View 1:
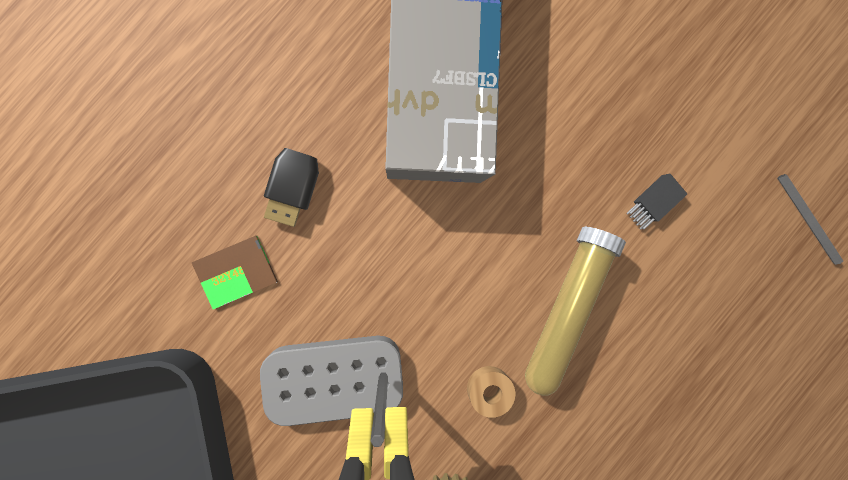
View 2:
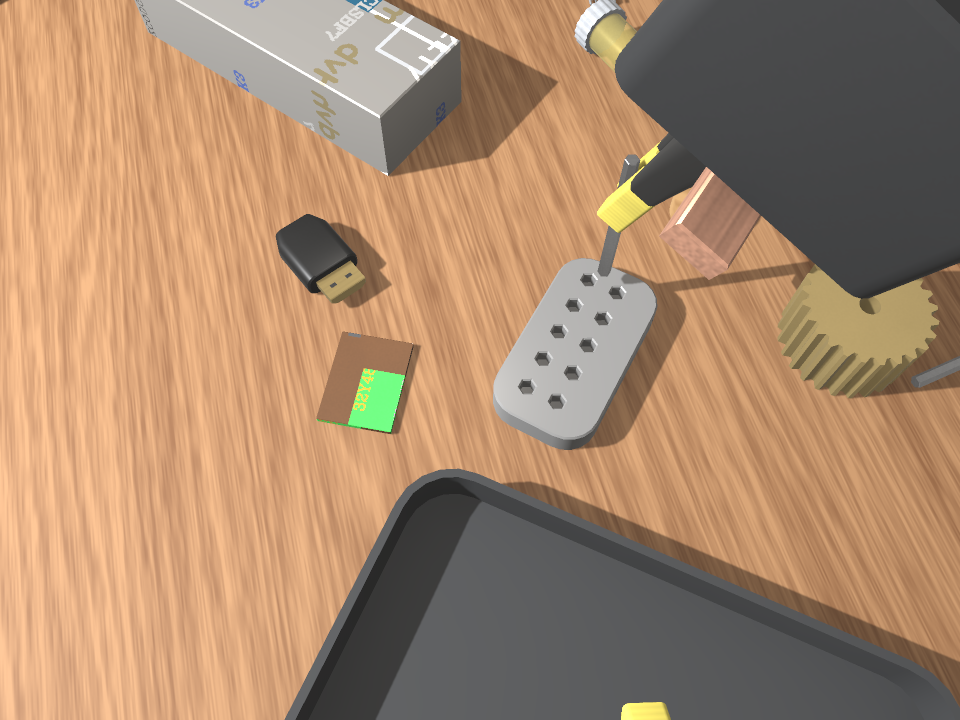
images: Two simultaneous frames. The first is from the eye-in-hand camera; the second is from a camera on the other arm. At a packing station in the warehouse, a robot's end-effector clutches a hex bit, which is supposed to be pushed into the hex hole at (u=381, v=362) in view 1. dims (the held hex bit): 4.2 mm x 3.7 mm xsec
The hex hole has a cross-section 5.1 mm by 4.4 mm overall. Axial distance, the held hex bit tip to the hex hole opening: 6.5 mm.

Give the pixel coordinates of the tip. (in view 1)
(383, 376)
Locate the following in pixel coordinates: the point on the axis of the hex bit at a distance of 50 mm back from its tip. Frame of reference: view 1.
(378, 433)
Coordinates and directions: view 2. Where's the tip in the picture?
(603, 272)
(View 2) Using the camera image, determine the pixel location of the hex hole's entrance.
(589, 279)
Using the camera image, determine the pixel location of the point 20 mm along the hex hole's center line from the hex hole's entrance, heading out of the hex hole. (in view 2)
(597, 245)
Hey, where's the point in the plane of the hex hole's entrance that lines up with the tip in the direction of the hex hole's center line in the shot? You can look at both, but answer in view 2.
(601, 283)
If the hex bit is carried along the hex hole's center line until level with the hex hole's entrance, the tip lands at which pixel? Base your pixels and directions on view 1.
(383, 371)
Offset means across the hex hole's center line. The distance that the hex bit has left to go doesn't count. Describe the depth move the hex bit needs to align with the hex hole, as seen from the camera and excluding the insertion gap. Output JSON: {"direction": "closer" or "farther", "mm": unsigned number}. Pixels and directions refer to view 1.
{"direction": "closer", "mm": 3.8}
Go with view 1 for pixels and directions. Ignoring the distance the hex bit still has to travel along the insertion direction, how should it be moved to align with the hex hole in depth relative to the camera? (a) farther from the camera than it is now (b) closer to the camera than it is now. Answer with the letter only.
b
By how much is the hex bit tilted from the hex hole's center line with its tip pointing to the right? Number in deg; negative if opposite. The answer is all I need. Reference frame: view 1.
0
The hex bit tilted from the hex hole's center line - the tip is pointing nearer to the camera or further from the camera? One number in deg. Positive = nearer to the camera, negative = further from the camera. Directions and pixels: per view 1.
0
